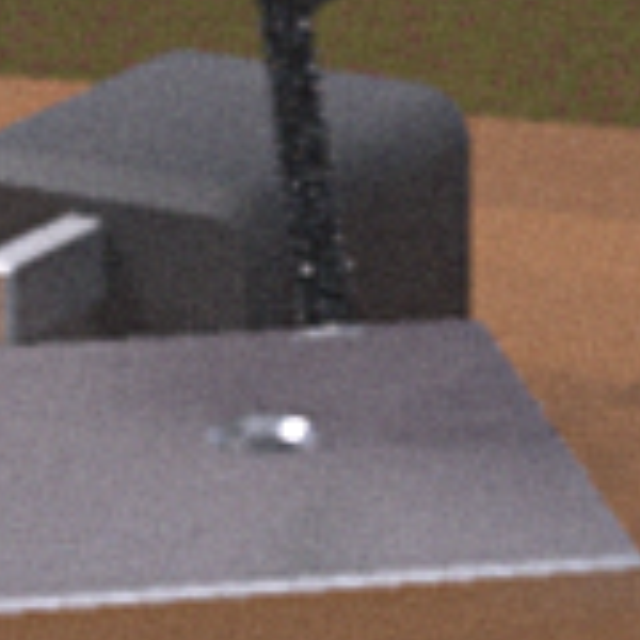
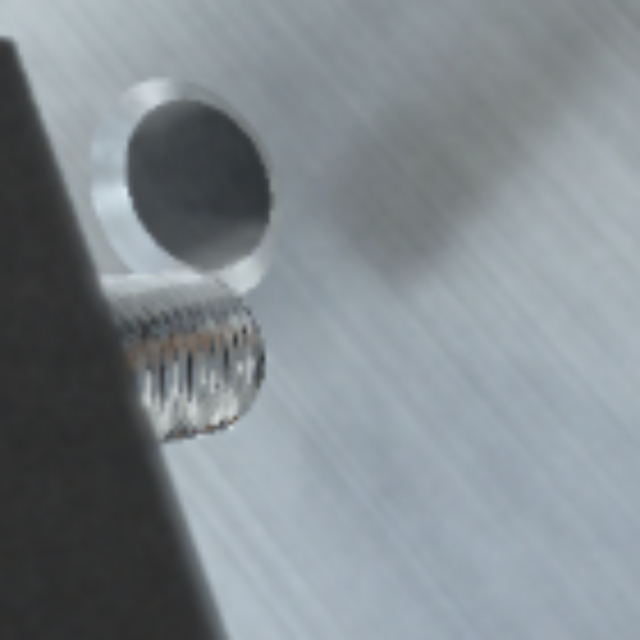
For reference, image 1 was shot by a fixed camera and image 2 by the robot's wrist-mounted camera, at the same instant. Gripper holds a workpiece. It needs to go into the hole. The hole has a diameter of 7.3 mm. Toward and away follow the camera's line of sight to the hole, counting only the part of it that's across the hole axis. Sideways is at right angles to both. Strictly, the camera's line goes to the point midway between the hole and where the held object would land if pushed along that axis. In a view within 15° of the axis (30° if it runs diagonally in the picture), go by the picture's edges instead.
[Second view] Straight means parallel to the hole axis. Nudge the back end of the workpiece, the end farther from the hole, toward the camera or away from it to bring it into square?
Away from it

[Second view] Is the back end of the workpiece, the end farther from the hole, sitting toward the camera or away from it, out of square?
Toward the camera

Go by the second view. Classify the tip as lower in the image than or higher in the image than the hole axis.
lower

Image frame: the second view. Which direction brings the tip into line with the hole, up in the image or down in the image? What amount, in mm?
up, 5.6 mm
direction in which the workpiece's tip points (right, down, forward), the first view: [0.14, 0.98, -0.13]
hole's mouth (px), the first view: [260, 435]
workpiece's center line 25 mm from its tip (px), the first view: [289, 45]
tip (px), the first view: [328, 335]
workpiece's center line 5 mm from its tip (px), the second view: [150, 358]

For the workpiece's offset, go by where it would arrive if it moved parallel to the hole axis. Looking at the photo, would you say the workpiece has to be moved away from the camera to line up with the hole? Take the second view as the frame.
Yes
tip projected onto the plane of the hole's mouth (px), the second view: [295, 290]
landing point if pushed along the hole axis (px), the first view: [327, 426]

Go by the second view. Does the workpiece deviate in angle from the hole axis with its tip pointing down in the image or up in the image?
down

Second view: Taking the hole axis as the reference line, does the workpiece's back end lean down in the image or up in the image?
up
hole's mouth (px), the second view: [183, 190]
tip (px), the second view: [196, 352]
